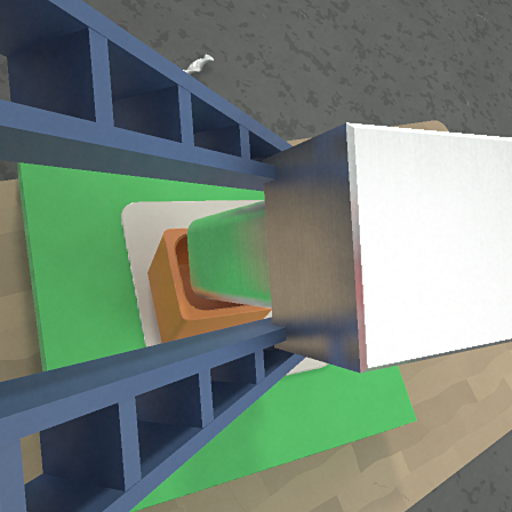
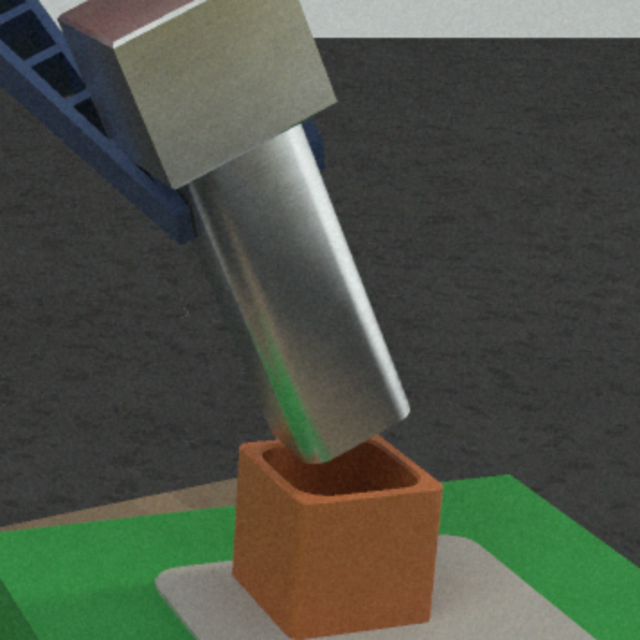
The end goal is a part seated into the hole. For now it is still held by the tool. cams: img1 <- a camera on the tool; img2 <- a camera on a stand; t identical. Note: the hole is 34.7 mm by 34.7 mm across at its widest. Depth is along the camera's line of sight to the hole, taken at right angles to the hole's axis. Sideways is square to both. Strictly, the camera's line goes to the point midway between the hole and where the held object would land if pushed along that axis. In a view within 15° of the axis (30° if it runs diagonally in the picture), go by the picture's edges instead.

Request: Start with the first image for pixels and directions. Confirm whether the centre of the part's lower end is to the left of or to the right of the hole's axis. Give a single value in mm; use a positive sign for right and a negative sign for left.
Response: -0.5

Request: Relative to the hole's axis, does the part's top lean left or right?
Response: Right

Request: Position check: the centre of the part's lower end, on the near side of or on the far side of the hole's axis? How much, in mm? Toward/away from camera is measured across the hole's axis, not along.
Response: Near side, 1.0 mm

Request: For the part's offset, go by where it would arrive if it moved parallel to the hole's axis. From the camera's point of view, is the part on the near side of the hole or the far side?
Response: The near side.

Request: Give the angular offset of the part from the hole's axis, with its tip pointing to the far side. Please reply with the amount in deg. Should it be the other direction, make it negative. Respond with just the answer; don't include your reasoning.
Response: +20

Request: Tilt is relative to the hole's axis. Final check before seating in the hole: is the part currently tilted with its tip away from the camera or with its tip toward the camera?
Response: It is tilted with its tip 20° away from the camera.

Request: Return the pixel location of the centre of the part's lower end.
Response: x=228, y=256

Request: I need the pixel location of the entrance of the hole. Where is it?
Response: x=221, y=269

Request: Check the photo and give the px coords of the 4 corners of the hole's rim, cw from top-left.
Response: x=172, y=235, x=249, y=231, x=268, y=301, x=189, y=311

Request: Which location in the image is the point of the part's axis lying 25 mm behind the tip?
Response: x=251, y=255

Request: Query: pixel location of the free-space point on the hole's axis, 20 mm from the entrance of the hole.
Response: x=235, y=247

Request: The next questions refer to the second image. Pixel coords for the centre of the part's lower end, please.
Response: x=339, y=418

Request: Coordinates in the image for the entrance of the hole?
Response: x=338, y=464

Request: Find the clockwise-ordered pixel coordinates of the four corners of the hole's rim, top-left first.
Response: x=253, y=446, x=367, y=435, x=428, y=483, x=307, y=497

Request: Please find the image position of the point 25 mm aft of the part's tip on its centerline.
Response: x=307, y=341

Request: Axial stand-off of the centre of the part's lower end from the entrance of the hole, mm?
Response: 12.9 mm

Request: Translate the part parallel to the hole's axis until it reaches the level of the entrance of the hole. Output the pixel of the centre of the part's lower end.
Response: x=335, y=463

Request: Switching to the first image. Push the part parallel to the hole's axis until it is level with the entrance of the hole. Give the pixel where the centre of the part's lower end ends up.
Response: x=219, y=270

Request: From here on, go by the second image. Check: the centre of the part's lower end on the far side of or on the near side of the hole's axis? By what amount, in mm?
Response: Far side, 0.8 mm
